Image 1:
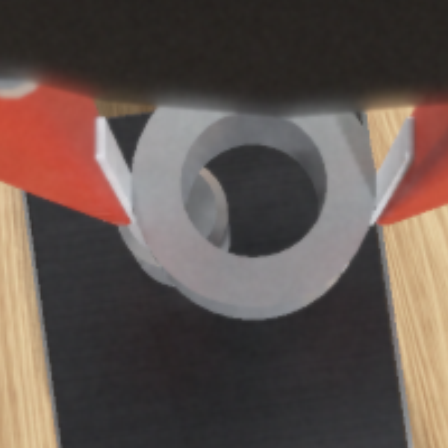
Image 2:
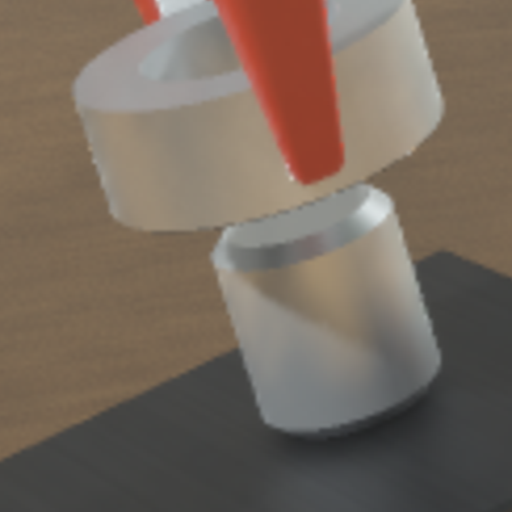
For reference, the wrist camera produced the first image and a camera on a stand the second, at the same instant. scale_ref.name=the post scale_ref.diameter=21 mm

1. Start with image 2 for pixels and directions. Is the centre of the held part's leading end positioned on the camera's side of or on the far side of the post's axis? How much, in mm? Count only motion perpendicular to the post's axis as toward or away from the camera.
15 mm to the camera's side
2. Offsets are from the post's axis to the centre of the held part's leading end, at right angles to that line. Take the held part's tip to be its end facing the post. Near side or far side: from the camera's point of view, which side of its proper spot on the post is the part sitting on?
Near side
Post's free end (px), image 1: (171, 209)
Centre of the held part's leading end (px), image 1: (253, 209)
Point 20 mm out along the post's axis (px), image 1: (158, 174)
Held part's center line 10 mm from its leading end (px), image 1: (253, 191)
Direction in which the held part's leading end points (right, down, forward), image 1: [0.00, 0.00, 1.00]
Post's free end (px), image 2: (296, 213)
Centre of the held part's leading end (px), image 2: (277, 157)
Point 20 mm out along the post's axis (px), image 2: (244, 48)
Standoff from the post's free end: 12 mm
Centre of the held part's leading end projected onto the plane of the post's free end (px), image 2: (309, 257)
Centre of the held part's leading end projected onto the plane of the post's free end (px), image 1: (252, 227)
